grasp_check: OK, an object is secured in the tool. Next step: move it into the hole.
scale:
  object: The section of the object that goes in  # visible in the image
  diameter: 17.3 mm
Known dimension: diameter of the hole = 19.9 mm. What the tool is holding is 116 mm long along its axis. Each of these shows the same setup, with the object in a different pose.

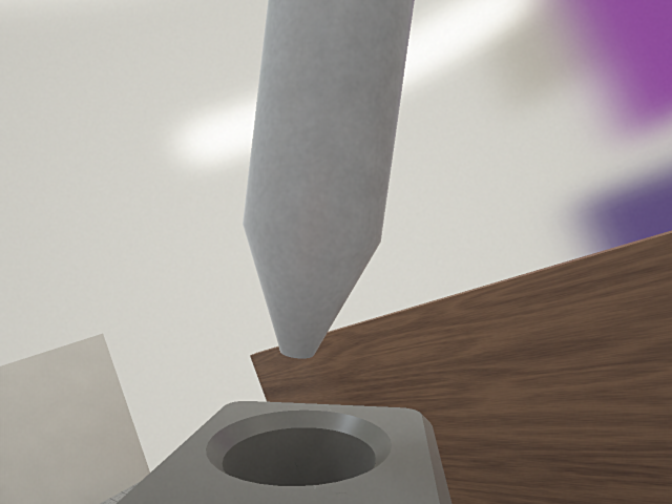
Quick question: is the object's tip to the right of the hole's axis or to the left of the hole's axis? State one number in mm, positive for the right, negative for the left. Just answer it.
-1

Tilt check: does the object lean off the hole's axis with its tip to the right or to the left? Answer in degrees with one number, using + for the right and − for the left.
-6.6
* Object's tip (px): [297, 352]
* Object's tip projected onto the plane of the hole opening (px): [296, 446]
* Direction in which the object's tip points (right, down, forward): [-0.13, 0.99, 0.08]
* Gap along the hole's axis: 12 mm

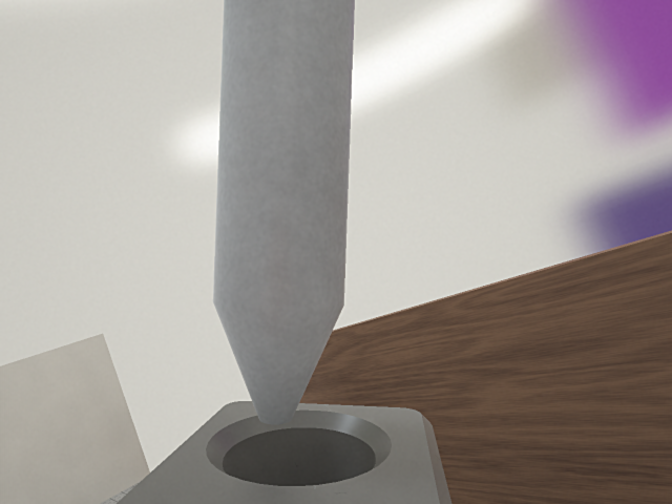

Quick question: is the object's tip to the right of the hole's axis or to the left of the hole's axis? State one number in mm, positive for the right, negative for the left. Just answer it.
-3

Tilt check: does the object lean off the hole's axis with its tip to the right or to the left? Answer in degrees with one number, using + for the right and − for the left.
-1.5
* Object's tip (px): [275, 418]
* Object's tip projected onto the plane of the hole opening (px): [275, 438]
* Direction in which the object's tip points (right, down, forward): [-0.04, 1.00, 0.00]
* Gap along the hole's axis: 3 mm

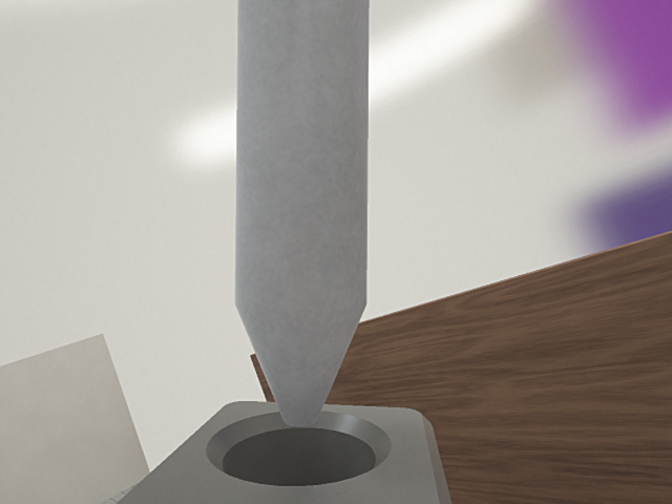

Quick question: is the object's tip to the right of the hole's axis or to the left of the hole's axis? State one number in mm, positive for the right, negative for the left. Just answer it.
0

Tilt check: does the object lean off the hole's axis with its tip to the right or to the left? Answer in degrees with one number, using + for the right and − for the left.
0.0
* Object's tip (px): [300, 420]
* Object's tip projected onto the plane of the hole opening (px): [300, 440]
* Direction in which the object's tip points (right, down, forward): [-0.01, 1.00, -0.01]
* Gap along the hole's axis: 3 mm

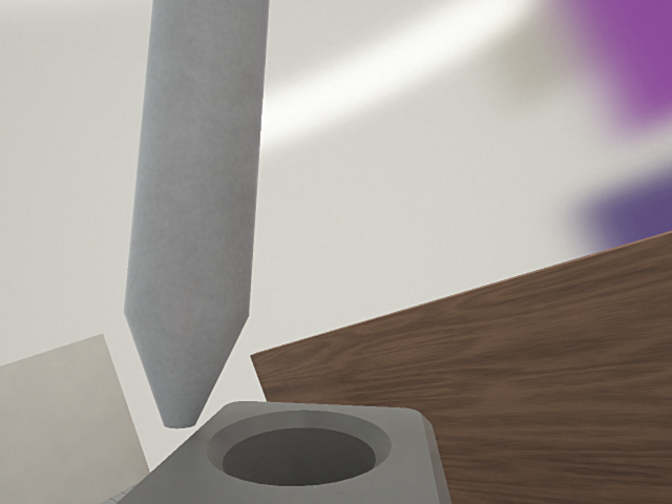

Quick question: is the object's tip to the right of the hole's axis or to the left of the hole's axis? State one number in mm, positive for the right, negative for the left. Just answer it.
-16

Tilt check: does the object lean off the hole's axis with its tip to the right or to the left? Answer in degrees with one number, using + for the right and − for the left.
-3.3
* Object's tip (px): [179, 424]
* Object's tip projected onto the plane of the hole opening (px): [179, 427]
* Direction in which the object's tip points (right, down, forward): [-0.04, 0.99, -0.11]
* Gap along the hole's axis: 0 mm

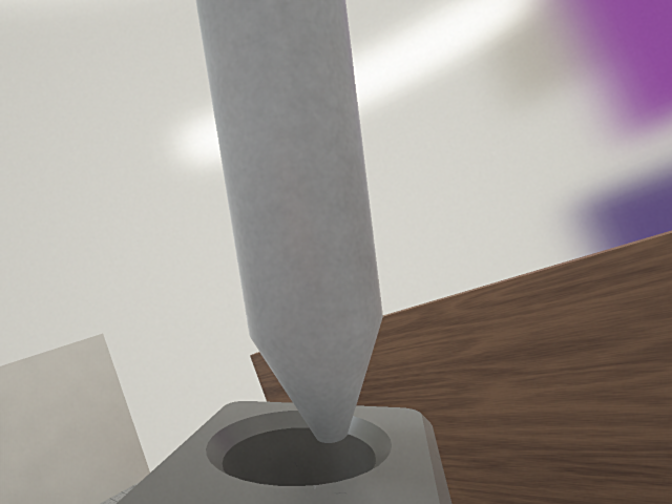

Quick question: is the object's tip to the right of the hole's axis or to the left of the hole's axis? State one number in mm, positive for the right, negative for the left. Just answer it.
4

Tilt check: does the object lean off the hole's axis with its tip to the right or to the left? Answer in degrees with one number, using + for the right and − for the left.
8.1
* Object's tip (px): [331, 434]
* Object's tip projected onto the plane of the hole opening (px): [331, 438]
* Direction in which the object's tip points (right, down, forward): [0.13, 0.98, 0.13]
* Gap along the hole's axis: 1 mm

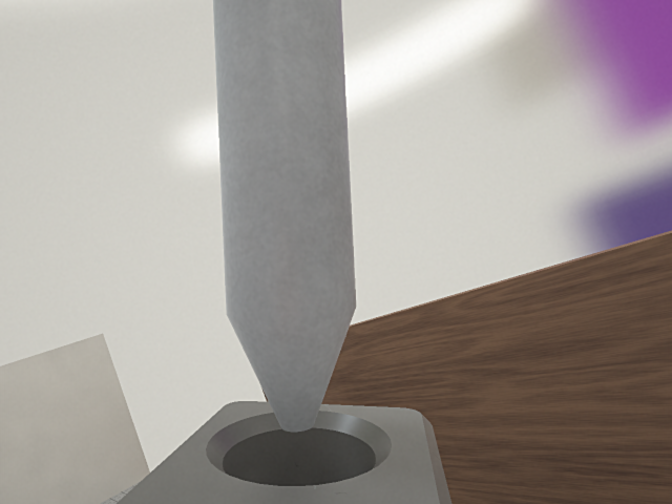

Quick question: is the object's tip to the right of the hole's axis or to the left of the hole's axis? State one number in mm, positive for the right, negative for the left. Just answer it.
0

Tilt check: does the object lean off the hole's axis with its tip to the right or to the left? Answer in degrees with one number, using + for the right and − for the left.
3.2
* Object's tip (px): [297, 425]
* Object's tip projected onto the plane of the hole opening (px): [297, 438]
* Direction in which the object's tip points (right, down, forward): [0.05, 1.00, -0.02]
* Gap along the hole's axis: 2 mm

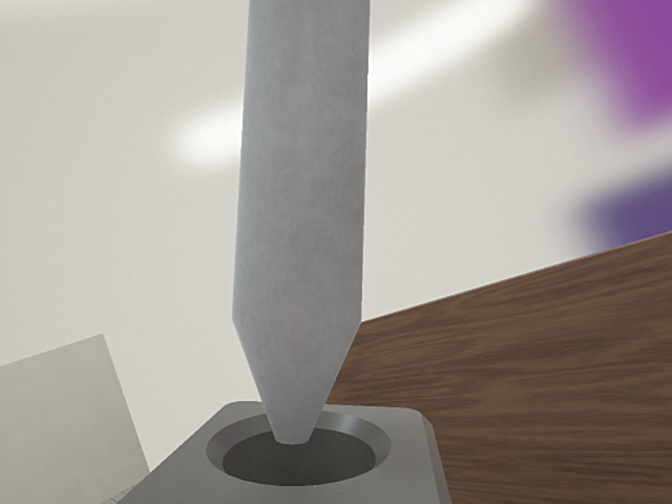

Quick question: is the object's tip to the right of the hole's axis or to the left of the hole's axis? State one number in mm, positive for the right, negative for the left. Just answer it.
-1

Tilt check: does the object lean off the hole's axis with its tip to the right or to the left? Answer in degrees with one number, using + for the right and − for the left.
-1.9
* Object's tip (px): [292, 439]
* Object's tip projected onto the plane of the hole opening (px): [292, 441]
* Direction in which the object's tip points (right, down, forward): [-0.03, 0.99, -0.10]
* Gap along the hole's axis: 0 mm

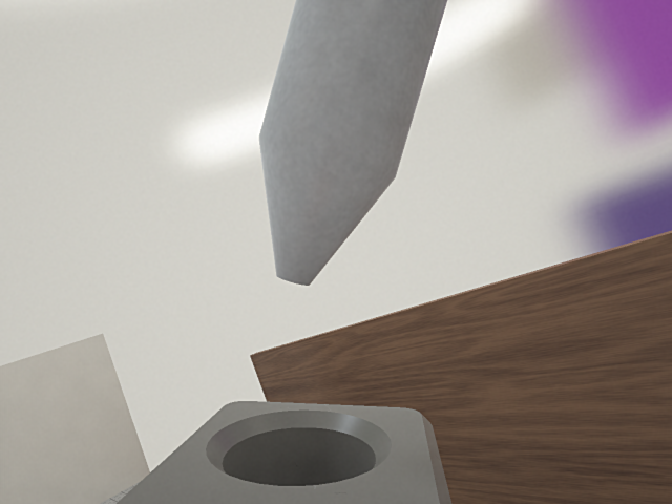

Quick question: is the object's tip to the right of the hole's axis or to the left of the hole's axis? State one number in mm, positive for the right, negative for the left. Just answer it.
-1

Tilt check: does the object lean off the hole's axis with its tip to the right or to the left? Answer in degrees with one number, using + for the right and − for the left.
-15.2
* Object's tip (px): [293, 280]
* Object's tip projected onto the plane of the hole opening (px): [291, 451]
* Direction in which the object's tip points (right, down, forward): [-0.28, 0.96, 0.06]
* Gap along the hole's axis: 21 mm
